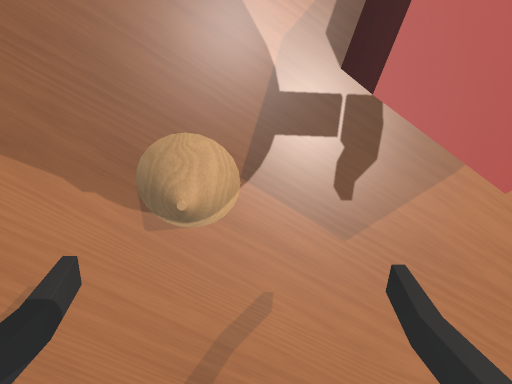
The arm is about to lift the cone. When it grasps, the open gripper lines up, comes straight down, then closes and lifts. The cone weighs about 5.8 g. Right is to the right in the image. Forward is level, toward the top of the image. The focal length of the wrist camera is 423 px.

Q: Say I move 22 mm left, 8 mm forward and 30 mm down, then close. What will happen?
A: It slips out of the fingers as they lift.

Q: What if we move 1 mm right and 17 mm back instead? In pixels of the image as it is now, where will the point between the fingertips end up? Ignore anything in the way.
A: (239, 317)
